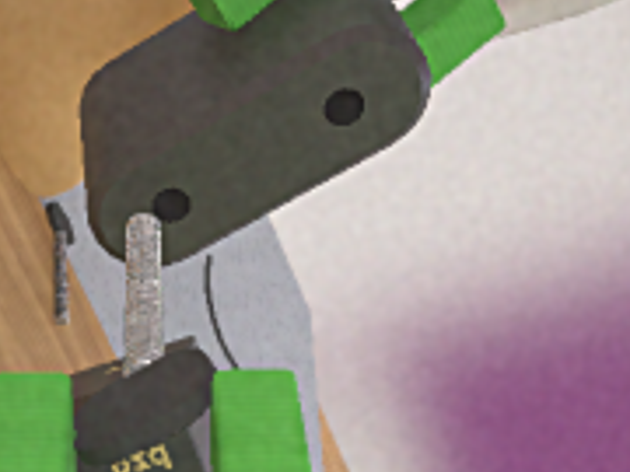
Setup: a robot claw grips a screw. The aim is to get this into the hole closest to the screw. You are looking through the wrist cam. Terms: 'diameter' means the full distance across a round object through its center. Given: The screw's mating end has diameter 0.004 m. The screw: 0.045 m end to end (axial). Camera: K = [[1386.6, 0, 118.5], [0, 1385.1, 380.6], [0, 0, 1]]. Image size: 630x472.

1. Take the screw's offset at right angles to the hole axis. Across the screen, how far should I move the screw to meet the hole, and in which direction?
4 mm to the right
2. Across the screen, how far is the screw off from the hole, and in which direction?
4 mm to the left
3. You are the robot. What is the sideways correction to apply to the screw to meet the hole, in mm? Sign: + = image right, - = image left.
+4 mm
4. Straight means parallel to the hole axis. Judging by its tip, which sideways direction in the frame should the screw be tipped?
Left
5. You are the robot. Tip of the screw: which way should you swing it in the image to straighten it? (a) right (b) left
b
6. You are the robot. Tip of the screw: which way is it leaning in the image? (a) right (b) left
a
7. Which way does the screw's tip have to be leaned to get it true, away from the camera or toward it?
Toward
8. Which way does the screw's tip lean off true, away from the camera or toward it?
Away
